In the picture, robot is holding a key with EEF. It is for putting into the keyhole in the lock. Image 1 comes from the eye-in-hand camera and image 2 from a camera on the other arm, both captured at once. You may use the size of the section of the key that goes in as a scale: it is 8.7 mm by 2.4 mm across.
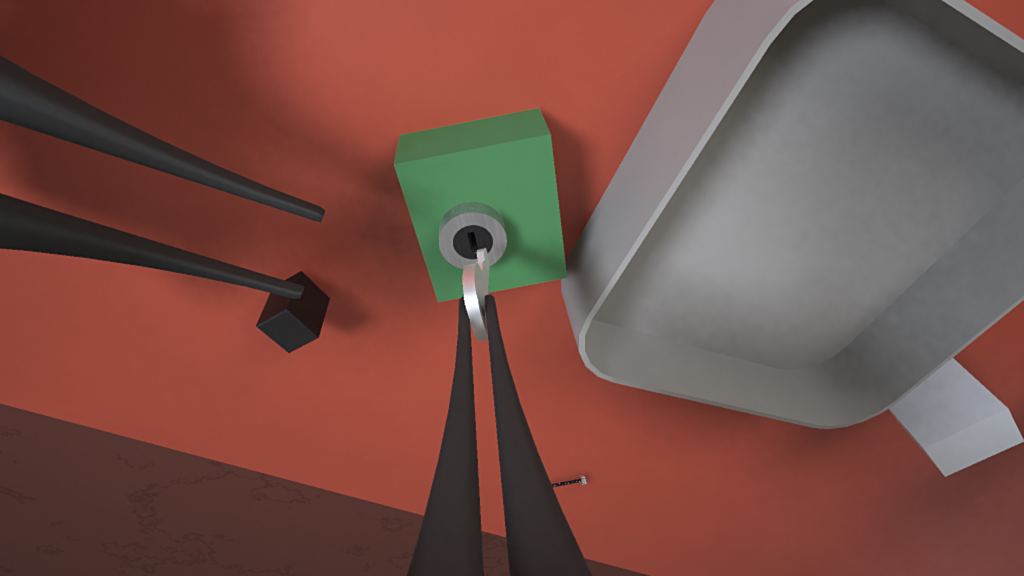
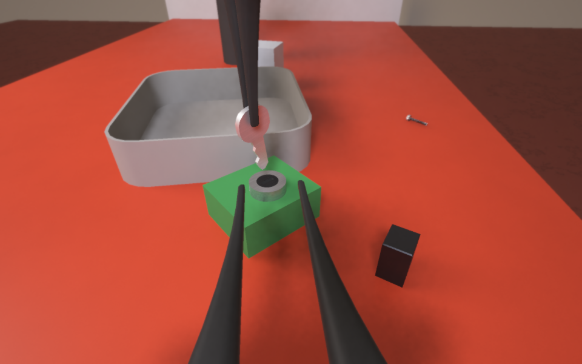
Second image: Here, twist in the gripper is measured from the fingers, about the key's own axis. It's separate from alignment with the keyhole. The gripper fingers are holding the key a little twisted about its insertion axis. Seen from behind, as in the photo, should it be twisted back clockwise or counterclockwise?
Clockwise

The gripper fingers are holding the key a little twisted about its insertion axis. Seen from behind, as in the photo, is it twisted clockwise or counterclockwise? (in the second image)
Counterclockwise

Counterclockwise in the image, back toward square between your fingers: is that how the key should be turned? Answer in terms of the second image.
No

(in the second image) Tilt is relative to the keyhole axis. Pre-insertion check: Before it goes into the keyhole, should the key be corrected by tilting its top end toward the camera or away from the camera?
Its top end should be tilted 9° away from the camera.

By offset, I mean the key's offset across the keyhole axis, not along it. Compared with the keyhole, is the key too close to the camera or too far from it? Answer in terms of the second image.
Too far

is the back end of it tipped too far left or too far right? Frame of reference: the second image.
left

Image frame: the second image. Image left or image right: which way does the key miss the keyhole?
Image left

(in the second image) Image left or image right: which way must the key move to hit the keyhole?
Image right

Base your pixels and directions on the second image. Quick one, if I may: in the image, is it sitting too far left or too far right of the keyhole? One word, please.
left
